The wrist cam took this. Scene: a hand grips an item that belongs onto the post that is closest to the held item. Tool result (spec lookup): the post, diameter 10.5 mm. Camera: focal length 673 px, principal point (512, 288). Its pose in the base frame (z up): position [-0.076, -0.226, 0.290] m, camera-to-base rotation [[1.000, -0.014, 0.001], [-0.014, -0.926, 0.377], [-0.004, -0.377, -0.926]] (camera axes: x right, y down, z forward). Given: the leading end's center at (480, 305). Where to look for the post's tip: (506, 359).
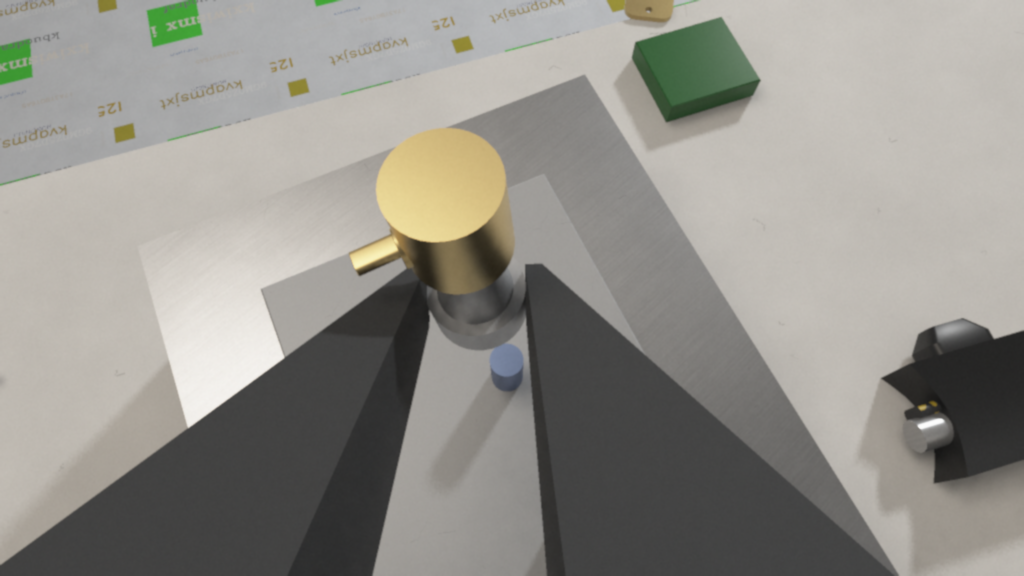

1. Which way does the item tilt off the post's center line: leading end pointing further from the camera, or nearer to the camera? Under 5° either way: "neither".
neither
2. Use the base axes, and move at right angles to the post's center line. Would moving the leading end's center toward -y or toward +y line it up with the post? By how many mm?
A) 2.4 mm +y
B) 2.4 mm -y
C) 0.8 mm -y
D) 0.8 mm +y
A
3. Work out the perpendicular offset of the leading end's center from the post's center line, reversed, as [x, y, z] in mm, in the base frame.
[5.3, 2.4, 0.0]
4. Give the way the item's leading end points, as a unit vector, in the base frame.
[0.07, 0.01, -1.00]
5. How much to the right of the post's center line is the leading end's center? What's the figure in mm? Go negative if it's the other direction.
-5.5
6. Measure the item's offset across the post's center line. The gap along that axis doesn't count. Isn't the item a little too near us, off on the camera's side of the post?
Yes
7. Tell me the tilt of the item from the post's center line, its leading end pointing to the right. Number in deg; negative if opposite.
3.8
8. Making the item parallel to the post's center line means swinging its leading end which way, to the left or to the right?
Left
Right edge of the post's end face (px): (523, 358)
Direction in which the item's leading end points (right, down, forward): [0.07, 0.37, 0.93]
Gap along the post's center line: 53.8 mm
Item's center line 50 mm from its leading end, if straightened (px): (466, 196)
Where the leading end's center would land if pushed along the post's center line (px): (489, 367)
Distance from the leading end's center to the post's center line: 5.8 mm
